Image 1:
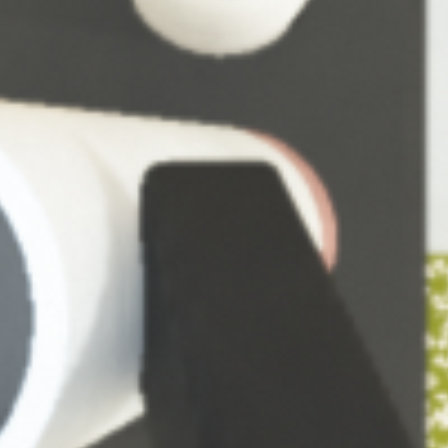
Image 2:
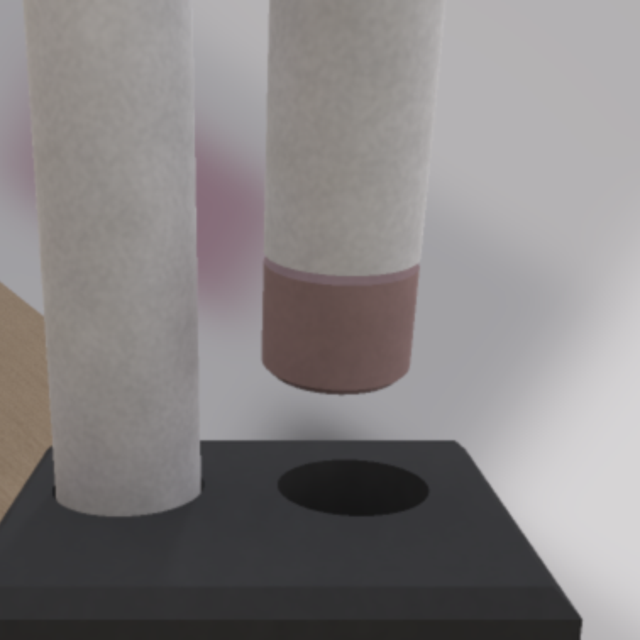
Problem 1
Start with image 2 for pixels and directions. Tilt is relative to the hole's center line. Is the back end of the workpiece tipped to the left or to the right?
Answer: right
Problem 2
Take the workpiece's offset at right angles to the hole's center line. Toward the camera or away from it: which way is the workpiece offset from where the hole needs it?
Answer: Away
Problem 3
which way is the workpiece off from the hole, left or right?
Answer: left
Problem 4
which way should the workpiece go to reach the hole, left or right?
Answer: right
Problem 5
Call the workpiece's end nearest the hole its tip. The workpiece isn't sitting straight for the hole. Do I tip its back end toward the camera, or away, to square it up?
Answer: Away
